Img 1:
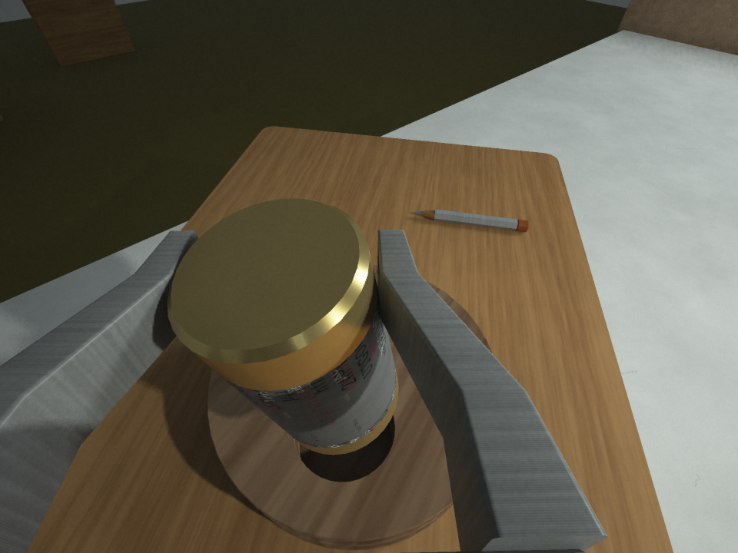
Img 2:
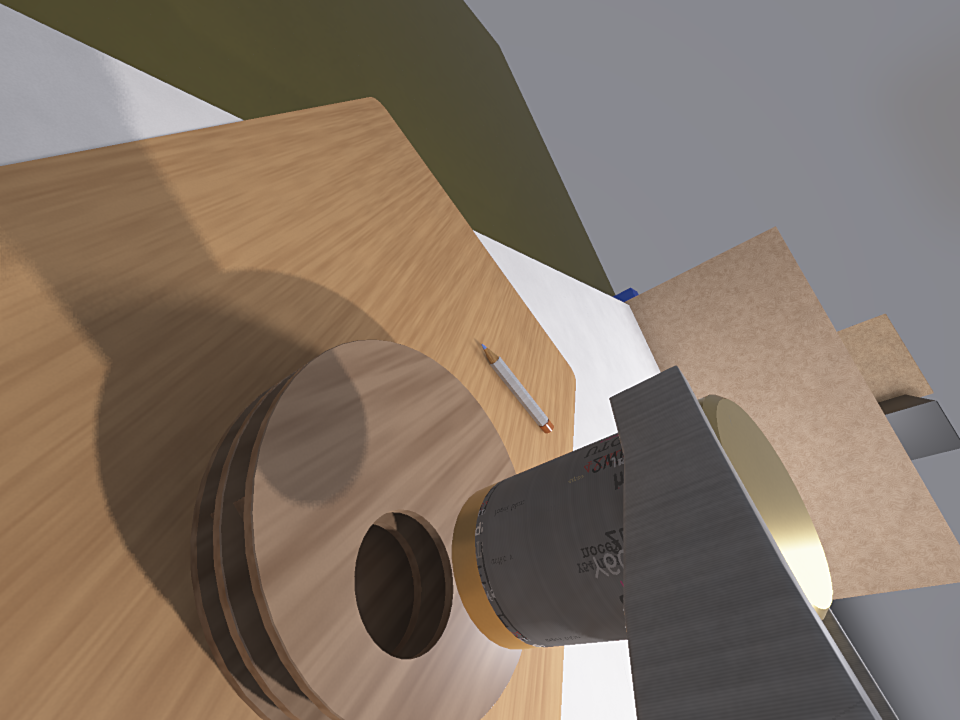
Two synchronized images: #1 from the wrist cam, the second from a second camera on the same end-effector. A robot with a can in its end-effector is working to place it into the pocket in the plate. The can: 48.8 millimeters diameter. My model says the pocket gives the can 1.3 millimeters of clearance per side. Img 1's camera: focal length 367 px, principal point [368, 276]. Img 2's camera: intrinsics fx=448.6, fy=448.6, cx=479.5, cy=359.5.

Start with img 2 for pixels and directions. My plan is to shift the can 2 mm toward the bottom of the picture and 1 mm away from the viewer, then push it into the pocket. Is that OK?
Not yet. That move goes the wrong way. Swing the can's back end 10 degrees away from the viewer, pivoting on its leading end. Shift the can 2 mm toward the top of the picture and 1 mm away from the viewer. Then guide it straight in.
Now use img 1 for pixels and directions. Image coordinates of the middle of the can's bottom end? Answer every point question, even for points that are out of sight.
[339, 391]
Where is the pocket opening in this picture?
[344, 425]
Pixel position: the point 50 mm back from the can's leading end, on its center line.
[305, 332]
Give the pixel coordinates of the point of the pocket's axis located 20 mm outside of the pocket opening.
[342, 409]
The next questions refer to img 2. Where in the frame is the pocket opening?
[408, 578]
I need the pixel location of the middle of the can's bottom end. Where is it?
[505, 562]
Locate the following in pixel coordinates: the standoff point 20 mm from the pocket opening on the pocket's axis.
[448, 568]
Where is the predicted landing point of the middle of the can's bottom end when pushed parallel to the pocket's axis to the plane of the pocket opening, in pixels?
[407, 585]
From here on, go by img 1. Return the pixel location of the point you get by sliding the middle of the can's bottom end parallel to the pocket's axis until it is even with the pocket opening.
[344, 430]
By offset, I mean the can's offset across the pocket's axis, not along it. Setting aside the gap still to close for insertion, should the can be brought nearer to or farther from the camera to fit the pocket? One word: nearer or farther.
farther
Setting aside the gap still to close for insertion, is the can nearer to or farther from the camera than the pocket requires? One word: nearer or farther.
nearer
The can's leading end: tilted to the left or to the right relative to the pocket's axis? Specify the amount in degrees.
right, 9 degrees
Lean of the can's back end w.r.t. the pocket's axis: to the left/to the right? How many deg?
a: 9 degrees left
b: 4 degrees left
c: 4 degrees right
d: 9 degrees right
a
